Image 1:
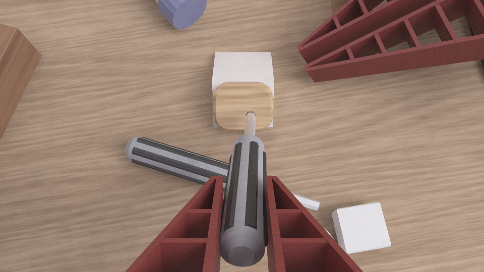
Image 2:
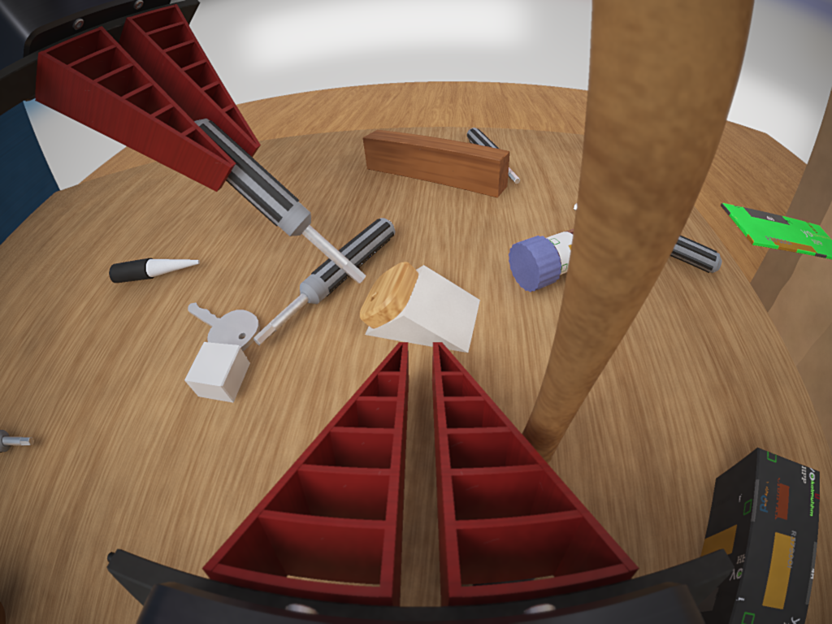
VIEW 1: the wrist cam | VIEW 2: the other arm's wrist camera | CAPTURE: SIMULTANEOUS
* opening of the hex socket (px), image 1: x=250, y=116
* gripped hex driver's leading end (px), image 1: x=250, y=116
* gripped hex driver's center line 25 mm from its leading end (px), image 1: x=249, y=138
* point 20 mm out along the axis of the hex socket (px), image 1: x=250, y=130
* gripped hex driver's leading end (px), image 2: x=362, y=280
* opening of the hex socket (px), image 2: x=373, y=296
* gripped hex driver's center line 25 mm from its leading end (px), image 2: x=318, y=240
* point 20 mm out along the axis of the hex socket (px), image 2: x=340, y=266
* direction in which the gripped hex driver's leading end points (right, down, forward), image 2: [0.70, 0.63, 0.34]
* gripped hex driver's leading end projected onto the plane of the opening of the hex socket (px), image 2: x=378, y=294
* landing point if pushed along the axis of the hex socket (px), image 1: x=250, y=110

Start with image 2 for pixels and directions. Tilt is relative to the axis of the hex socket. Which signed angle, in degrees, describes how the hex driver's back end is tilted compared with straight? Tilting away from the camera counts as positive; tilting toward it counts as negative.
+3.9°

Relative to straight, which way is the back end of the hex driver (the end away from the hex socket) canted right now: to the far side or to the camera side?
Far side

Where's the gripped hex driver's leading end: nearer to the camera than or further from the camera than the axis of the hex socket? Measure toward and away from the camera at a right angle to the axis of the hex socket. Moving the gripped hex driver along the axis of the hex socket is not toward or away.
nearer

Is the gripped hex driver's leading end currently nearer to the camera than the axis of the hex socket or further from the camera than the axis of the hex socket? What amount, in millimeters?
2.4 mm nearer

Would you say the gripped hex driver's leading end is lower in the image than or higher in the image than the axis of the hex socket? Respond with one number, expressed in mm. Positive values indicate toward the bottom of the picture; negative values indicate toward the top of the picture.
-2.0

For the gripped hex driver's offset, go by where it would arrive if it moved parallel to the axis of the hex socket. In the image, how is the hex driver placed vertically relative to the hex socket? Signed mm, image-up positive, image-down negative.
+2.0 mm

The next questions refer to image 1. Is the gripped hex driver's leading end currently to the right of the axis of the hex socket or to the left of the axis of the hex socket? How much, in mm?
0.3 mm right
